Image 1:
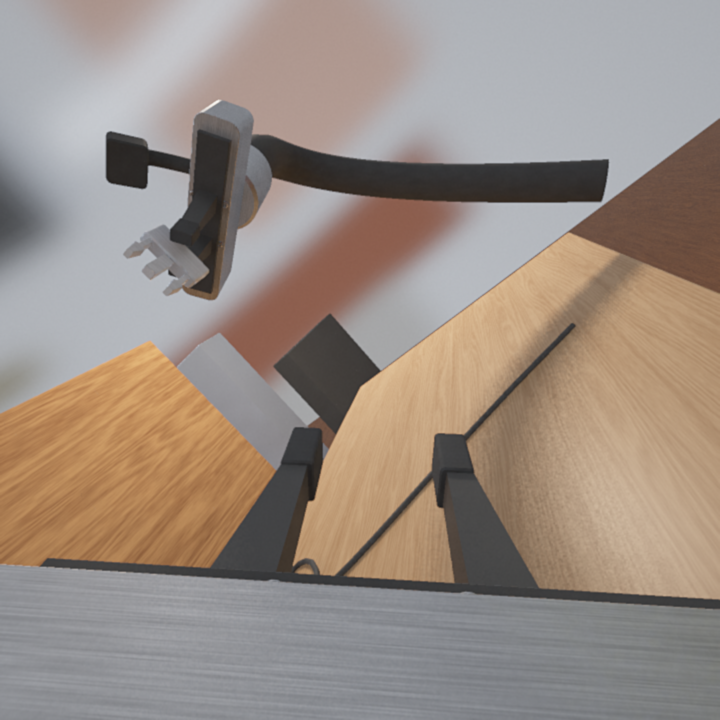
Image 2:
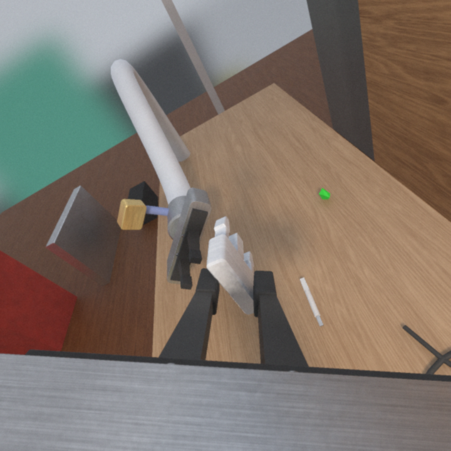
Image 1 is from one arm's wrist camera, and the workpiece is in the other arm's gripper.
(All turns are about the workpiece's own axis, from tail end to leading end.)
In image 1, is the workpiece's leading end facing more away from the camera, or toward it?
Toward

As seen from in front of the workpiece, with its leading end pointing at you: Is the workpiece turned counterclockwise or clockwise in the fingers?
Clockwise

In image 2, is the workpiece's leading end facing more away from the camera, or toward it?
Away

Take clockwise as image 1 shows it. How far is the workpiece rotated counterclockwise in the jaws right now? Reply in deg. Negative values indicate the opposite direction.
-29
